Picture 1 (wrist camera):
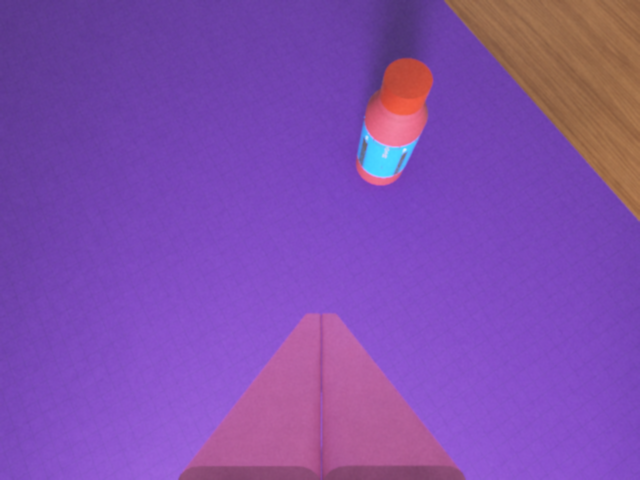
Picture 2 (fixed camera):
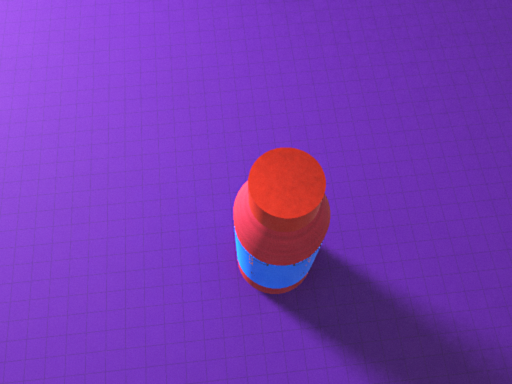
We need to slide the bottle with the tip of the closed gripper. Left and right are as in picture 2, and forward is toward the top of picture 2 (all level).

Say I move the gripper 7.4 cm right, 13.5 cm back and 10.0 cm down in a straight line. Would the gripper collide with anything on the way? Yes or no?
No
